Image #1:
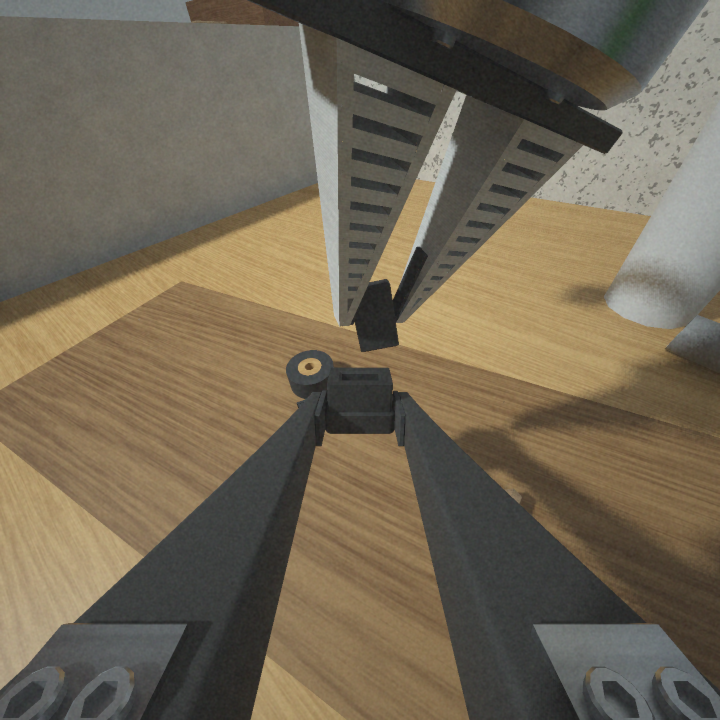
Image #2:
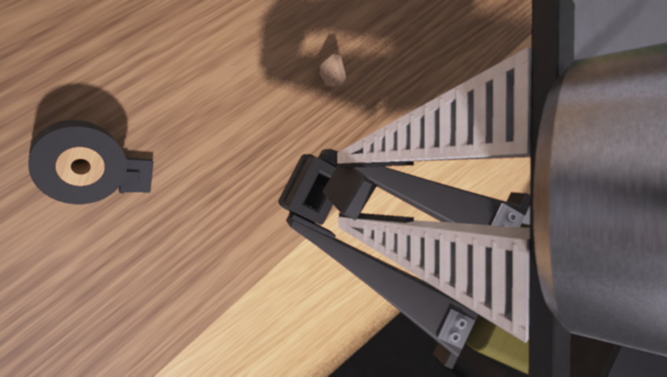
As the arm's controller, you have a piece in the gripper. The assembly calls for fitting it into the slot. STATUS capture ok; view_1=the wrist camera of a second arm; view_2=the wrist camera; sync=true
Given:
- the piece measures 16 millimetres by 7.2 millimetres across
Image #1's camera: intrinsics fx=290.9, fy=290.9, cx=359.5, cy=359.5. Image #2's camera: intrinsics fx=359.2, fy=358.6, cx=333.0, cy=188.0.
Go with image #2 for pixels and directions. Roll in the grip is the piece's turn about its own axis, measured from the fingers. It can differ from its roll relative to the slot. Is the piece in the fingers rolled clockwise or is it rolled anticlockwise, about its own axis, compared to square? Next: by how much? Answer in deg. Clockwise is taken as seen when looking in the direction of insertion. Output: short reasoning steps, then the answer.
Across its tip, its midline runs from [329, 192] to [345, 164]
Square in the fingers, that would run from [336, 194] to [339, 162]
So it's rolled about 27° clockwise
Final answer: Clockwise, 27°
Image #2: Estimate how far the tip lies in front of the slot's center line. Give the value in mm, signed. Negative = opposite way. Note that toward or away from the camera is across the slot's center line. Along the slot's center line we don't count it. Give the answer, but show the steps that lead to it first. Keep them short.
Image #2: tip at [337, 178], slot at [319, 191]
Image #1: tip at [379, 346], slot at [359, 375]
Let g be the gap along the axis, d the offset away from image #2's camera, and s the offset downward in image #2
s ≈ -8.1 mm
In image #2 it looks 5.4 mm out along the axis: 0.28 g + 0.96 d + 0.08 s = 5.4
In image #1 it looks 12.4 mm out along the axis: 0.91 g - 0.41 d - 0.07 s = 12.4
Solving: g = 14.0 mm, d = 2.2 mm
Final answer: -2.2
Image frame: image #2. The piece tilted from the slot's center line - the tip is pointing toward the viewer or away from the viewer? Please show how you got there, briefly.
Tip at [337, 178]
20 mm back along its center line: [353, 193]
If it were straight, that would be at [353, 182]
The difference has a component of 3.9 px away from the viewer
At about 2.41 px/mm, that's 3.9 / 2.41 = 1.6 mm
Its back end leans asin(1.6 / 20) = 5° that way, so its tip points toward the viewer
Final answer: Toward
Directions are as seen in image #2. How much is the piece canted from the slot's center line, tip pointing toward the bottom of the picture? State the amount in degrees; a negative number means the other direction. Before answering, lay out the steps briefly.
Tip at [337, 178]
20 mm back along its center line: [353, 193]
If it were straight, that would be at [353, 182]
The difference has a component of 10.9 px toward the bottom of the picture
At about 2.58 px/mm, that's 10.9 / 2.58 = 4.2 mm
Its back end leans asin(4.2 / 20) = 12° that way, so its tip points toward the top of the picture
Final answer: -12
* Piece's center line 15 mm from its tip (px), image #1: [373, 313]
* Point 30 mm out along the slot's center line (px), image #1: [359, 308]
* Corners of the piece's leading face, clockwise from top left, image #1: [362, 346], [395, 340], [397, 346], [363, 352]
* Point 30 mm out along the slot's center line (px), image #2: [338, 199]
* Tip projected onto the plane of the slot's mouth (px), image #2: [328, 176]
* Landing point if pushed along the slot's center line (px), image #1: [378, 376]
